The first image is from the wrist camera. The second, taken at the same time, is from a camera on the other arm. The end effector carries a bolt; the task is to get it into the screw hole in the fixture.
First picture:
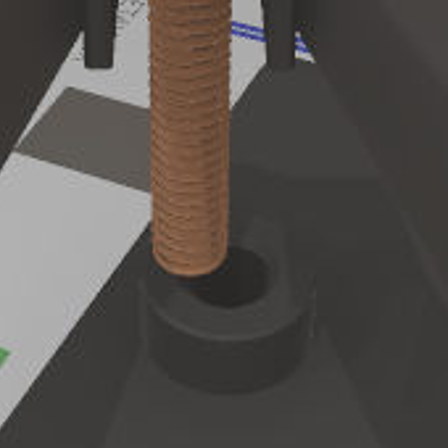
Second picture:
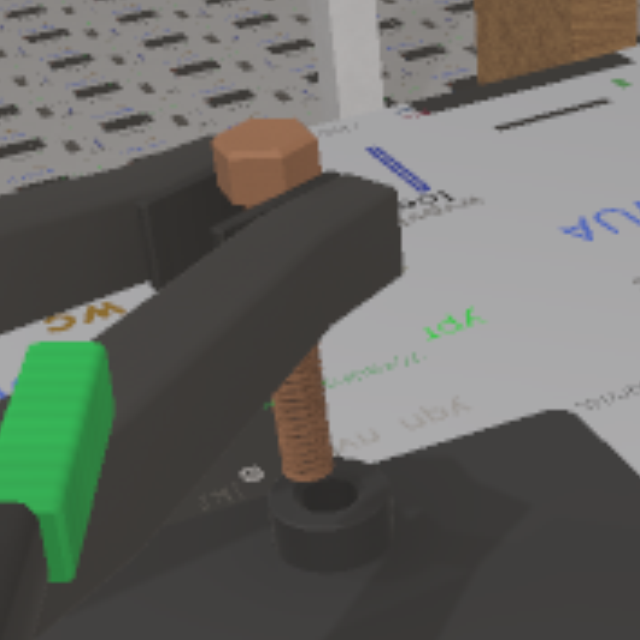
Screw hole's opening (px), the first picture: [228, 269]
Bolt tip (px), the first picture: [189, 250]
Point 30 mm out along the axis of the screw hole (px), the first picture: [233, 36]
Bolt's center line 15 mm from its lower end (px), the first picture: [189, 139]
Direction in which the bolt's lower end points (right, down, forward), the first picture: [0.00, 0.86, 0.51]
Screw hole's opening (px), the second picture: [328, 490]
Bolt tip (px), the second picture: [308, 468]
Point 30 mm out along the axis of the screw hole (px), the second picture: [306, 317]
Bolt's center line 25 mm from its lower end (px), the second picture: [289, 325]
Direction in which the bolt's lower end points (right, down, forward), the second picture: [0.08, 0.84, 0.54]
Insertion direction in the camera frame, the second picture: [0.08, 0.84, 0.54]
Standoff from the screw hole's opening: 2.4 mm
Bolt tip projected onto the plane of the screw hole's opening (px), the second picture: [310, 481]
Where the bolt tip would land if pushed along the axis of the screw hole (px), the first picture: [189, 267]
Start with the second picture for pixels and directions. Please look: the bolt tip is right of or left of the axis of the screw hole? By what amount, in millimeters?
2.5 mm left
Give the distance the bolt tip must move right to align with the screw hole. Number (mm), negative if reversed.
+2.5
